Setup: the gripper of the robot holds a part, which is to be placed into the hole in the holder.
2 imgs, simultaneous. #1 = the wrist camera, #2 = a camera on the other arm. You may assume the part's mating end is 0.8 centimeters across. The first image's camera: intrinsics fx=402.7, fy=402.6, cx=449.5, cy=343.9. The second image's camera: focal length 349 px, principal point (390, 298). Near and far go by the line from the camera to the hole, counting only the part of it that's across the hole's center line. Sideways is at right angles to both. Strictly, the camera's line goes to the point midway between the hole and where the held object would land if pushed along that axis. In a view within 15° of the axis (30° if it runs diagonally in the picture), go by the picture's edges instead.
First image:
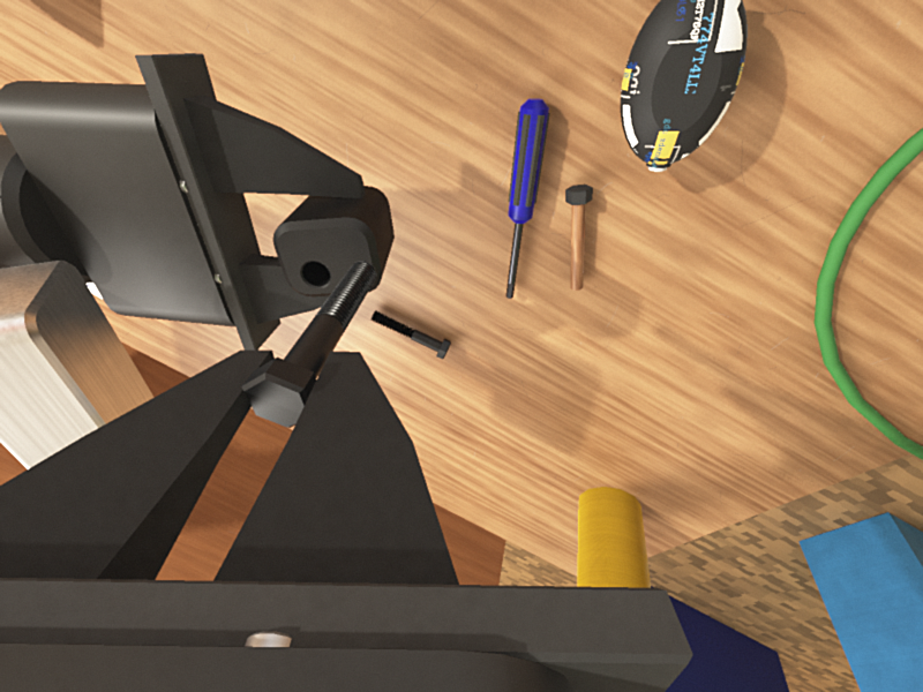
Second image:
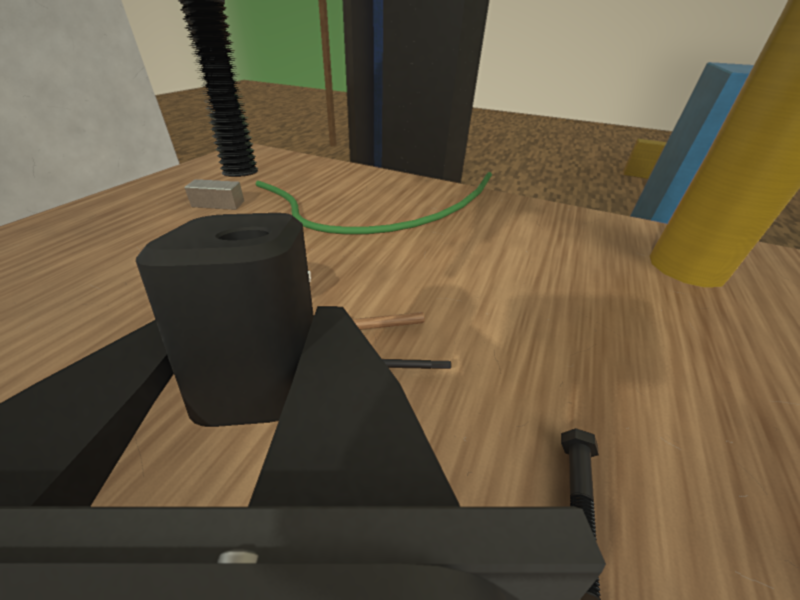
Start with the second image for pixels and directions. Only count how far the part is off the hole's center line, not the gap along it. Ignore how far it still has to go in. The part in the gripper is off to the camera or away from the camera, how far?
Away from the camera, 18.8 mm.
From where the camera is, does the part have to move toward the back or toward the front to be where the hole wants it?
front
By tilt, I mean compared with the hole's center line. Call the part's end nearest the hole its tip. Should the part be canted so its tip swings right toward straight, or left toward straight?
Left
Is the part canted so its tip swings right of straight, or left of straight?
Right
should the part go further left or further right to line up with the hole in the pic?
further left
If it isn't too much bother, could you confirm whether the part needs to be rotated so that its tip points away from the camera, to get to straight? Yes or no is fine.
No
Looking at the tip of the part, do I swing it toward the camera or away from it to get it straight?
Toward
